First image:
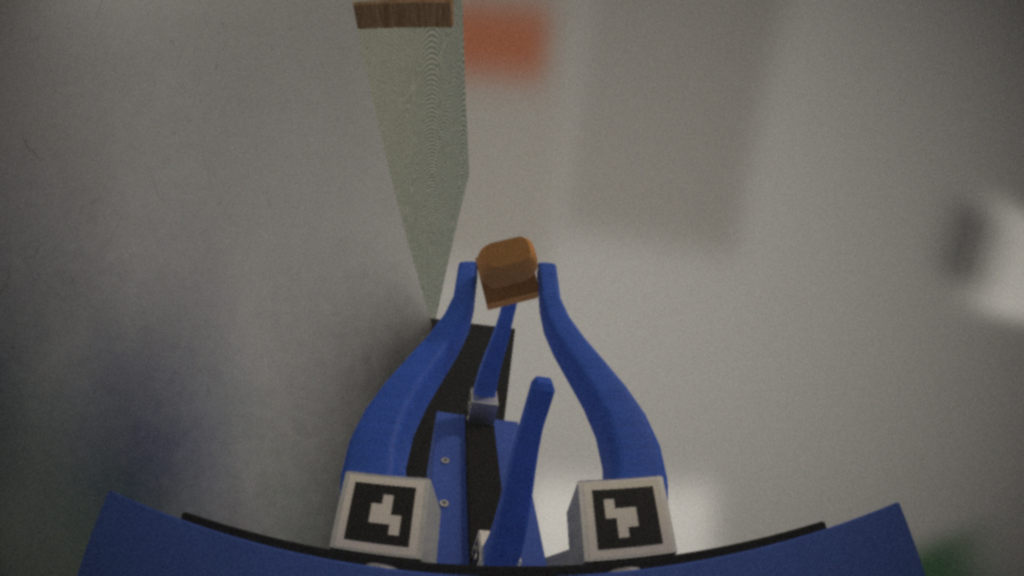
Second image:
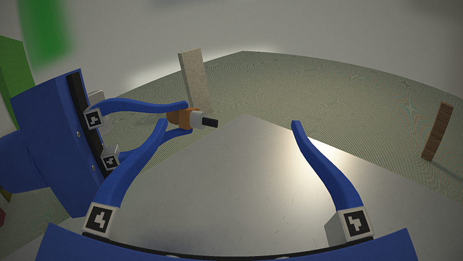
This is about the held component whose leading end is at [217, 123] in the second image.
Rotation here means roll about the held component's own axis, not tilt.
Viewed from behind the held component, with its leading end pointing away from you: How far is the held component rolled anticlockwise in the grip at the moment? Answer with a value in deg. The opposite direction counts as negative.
+15
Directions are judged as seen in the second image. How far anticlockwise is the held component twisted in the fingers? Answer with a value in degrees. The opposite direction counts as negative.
-15
